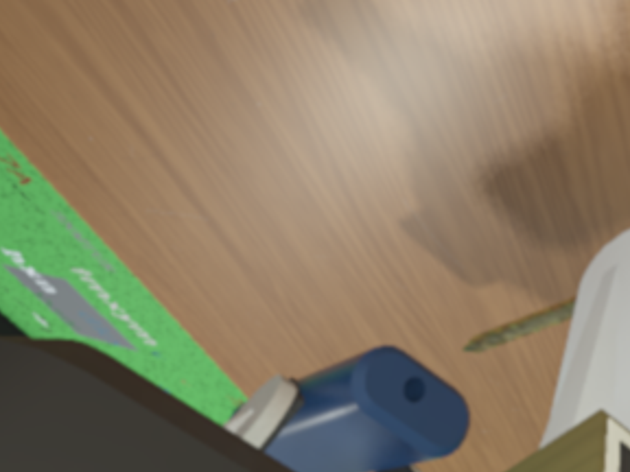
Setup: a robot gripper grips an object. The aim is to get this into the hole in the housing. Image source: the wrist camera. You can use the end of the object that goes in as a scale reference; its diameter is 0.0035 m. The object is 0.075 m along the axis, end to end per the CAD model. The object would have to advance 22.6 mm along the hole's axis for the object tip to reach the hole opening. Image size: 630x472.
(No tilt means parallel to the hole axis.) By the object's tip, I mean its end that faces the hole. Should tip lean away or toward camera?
away

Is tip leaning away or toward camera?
toward

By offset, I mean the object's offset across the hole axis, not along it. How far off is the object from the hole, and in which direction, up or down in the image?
4.5 mm up

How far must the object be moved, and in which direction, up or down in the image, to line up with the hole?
4.5 mm down

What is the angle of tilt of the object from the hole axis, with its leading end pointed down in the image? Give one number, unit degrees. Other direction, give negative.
0.7

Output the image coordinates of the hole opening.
[414, 389]

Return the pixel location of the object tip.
[462, 349]

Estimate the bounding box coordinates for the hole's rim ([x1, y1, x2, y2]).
[403, 376, 425, 402]

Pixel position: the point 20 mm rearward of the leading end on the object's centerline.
[523, 326]

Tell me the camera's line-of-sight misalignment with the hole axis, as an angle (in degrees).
29.4

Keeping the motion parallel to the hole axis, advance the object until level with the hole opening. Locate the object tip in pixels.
[406, 369]

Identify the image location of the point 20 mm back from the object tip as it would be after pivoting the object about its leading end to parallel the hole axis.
[522, 328]

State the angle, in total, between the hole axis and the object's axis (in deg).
1.7
